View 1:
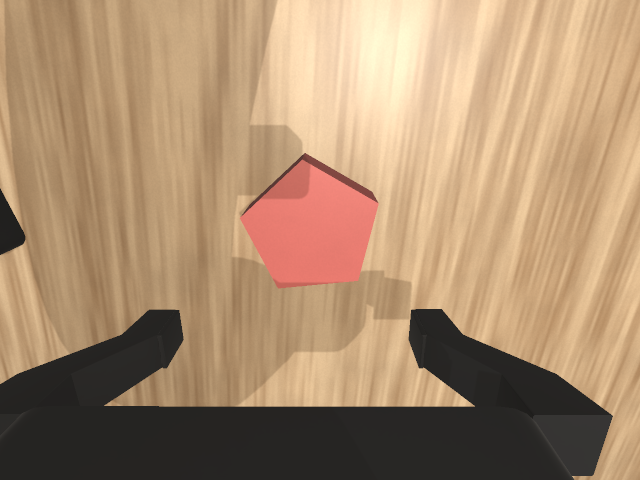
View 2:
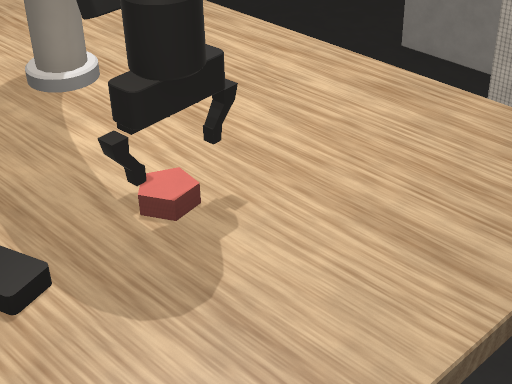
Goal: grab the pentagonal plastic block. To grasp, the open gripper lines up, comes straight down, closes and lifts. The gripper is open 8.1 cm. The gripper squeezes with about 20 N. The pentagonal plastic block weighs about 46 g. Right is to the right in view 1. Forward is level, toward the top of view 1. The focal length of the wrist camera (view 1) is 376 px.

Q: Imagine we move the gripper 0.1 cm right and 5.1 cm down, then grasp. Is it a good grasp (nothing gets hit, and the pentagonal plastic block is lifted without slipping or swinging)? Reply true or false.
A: true
